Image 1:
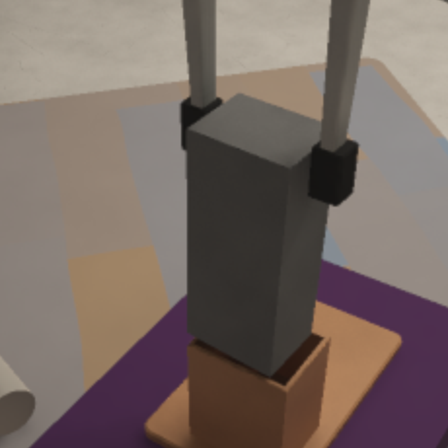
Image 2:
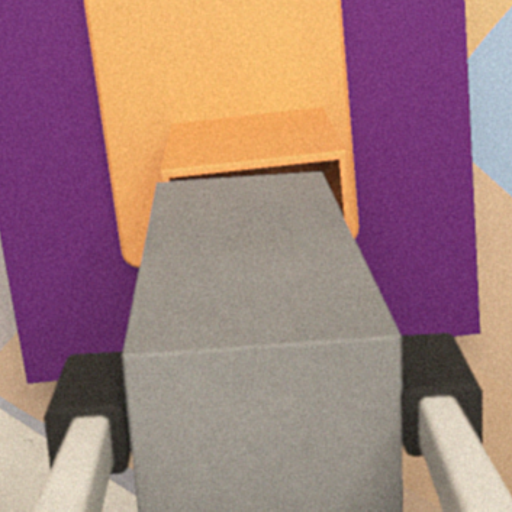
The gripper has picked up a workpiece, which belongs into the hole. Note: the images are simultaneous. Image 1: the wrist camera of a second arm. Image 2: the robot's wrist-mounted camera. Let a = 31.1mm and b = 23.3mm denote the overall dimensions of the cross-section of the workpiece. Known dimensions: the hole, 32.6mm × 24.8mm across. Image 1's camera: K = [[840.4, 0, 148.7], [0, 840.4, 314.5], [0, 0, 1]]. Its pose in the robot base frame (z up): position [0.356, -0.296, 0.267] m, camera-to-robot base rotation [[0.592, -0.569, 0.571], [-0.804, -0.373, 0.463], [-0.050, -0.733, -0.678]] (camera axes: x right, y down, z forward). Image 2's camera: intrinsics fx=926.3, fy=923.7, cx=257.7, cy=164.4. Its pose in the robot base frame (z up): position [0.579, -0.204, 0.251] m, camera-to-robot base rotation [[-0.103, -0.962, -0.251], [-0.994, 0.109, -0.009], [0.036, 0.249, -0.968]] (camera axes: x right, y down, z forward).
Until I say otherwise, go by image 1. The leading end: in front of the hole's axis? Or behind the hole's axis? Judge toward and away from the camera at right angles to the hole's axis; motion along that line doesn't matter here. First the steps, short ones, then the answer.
Image 1: leading end at [249, 333], hole at [259, 340]
Image 2: leading end at [242, 235], hole at [260, 229]
Let g be the gap along the axis, d the offset away from image 1's camera, and s the offset to the right in image 1
s ≈ -3.2 mm
In image 1 it looks 2.1 mm out along the axis: 0.71 g + 0.7 d + 0.01 s = 2.1
In image 2 it looks 0.6 mm out along the axis: 0.32 g - 0.83 d - 0.45 s = 0.6
Solving: g = 1.5 mm, d = 1.6 mm
So: Behind

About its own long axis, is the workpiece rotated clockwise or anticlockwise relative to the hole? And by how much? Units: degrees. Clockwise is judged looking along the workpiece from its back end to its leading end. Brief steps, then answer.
Across its leading end, its midline runs from [209, 313] to [291, 355]
Matched to the hole, that would run from [207, 314] to [292, 353]
So it's rolled about 3° clockwise
So: Clockwise, 3°

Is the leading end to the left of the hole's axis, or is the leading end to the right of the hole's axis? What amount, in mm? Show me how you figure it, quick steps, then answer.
Leading end at [249, 333], hole at [259, 340]
Gap along the axis ≈ 1.4 mm
Pushed straight in, it lands at [248, 336]
Its miss has a component of 10.3 px to the left
Scale that way ≈ 3.2 px/mm
Offset = 10.3 / 3.2 = 3.2 mm
So: Left, 3.2 mm

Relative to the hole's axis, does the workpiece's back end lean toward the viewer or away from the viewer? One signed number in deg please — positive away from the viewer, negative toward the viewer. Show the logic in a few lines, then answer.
If it were straight, the workpiece would be seen about 46° from end-on
It's seen about 45° from end-on
Its back end leans 46 - 45 = 1° toward the viewer, so its leading end points away from the viewer
So: -1

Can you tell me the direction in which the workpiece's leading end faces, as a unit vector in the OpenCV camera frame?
[0.03, 0.73, 0.69]

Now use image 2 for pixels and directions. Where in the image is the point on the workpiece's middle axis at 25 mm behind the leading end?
[248, 283]

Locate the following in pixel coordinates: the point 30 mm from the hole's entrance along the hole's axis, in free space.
[268, 288]

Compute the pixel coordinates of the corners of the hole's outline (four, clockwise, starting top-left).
[168, 177], [339, 158], [349, 280], [184, 298]

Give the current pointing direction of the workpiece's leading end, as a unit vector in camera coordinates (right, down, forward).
[-0.06, -0.25, 0.97]

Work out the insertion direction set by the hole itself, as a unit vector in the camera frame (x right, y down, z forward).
[-0.04, -0.25, 0.97]

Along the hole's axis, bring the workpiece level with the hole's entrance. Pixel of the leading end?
[242, 232]

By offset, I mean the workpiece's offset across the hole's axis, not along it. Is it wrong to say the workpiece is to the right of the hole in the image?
Yes

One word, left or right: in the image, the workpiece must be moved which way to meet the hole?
right
